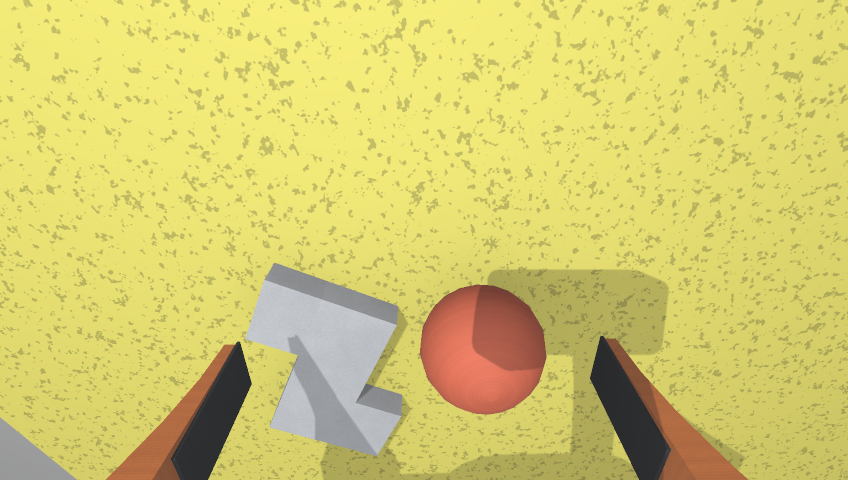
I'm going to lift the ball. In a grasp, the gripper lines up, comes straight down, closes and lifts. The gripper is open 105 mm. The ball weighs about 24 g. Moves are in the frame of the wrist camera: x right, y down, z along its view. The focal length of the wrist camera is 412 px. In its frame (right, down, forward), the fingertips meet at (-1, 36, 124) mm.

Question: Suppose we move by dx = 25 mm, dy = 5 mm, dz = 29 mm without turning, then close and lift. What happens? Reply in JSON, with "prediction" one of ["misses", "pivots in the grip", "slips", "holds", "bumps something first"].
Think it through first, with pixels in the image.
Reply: Open fingertips: (346, 353) and (628, 349)
Their height above the table: 14 mm
Way in: clear.
The fingers overlap it by 29 mm from their tips.
Width at the pads: 42 mm
Once gripped, the pads press on it head-on.
Weight: about 24 g
Center of mass: (481, 346), 9 mm horizontally from the middle of where it's gripped
The pads can hold that.
Answer: {"prediction": "holds"}
